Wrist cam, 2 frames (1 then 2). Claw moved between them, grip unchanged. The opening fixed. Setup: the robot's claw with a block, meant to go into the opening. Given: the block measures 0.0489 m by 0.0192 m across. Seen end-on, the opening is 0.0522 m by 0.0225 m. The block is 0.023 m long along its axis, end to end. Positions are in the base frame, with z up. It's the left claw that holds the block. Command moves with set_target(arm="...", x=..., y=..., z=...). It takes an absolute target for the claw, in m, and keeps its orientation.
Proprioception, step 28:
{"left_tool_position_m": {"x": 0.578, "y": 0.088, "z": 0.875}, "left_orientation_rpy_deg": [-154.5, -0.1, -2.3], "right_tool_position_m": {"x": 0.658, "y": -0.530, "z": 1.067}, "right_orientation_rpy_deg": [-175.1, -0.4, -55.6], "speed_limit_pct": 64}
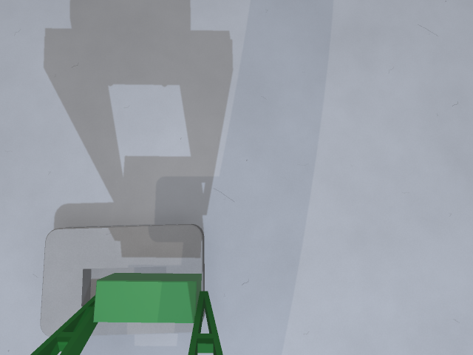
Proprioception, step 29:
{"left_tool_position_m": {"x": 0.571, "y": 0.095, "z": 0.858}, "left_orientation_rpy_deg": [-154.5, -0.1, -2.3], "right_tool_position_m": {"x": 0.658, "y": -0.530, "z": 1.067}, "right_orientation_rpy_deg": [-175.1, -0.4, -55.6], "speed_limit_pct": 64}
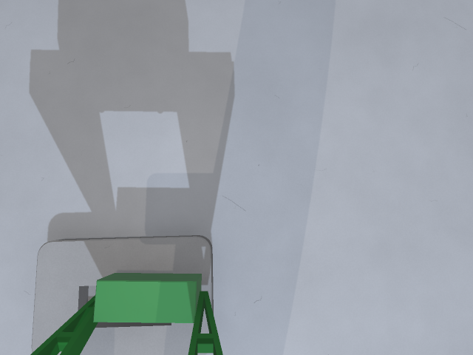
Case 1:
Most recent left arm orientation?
[-154.5, -0.1, -2.3]
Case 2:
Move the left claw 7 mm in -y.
set_target(arm="left", x=0.571, y=0.088, z=0.858)
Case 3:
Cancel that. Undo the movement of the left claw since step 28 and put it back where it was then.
set_target(arm="left", x=0.578, y=0.088, z=0.875)
